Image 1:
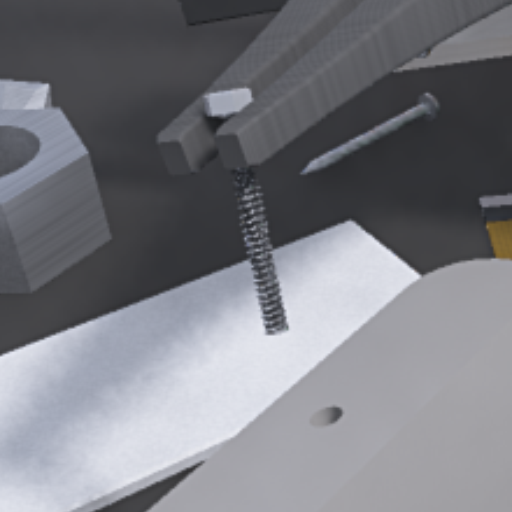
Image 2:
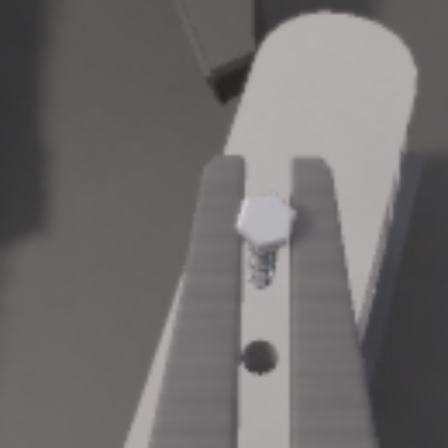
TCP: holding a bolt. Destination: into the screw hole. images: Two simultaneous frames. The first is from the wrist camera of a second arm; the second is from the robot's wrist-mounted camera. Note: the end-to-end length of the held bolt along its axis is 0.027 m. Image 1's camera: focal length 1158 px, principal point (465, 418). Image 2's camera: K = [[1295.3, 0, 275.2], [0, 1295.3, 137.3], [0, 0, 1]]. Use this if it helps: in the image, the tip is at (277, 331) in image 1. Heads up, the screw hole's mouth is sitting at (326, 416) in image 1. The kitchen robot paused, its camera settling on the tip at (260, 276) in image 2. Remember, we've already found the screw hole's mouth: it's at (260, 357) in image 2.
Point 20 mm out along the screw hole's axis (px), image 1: (272, 274)
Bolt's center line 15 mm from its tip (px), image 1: (249, 201)
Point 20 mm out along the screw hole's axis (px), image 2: (260, 278)
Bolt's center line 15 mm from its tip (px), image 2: (263, 247)
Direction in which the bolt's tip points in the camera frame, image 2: [-0.03, 0.29, 0.96]
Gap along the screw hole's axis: 14.3 mm
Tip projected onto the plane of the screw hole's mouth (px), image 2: (259, 332)
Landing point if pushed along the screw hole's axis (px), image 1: (315, 432)
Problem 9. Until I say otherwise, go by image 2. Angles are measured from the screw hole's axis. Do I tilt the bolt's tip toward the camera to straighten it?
Yes.
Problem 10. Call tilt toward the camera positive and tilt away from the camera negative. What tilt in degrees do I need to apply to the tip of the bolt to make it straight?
+16°
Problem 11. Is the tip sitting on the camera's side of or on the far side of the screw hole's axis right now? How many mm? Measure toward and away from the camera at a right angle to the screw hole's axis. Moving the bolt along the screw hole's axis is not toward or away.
3.2 mm to the far side
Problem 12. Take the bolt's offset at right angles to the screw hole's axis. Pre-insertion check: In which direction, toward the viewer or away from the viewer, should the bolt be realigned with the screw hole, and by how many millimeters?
Toward the viewer, 3.2 mm
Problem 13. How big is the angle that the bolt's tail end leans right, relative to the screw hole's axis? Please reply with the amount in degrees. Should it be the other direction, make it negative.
1
